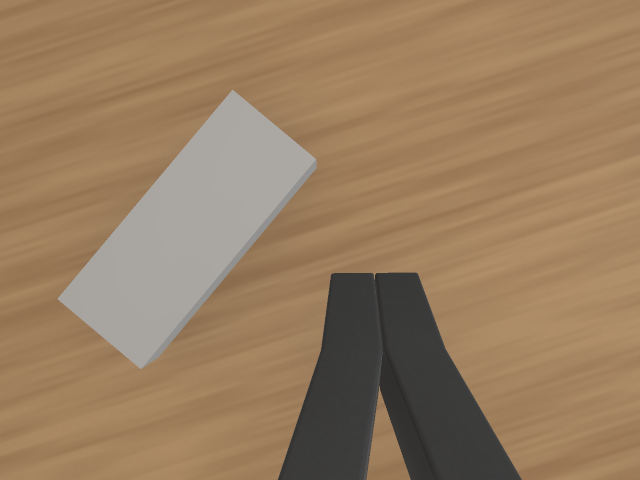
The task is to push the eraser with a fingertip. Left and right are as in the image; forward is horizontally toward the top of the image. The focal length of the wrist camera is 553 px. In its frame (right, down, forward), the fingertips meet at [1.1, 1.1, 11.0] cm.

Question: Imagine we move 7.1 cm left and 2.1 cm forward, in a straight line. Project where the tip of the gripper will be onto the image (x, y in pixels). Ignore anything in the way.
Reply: [18, 191]

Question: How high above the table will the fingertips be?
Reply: 0.7 cm

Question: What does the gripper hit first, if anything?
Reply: The eraser

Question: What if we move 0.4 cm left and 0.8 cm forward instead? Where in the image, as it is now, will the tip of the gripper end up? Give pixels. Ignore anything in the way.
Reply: [352, 255]

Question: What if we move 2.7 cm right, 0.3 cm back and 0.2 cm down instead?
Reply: [506, 307]

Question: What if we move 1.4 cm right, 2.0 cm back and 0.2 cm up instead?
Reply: [445, 399]
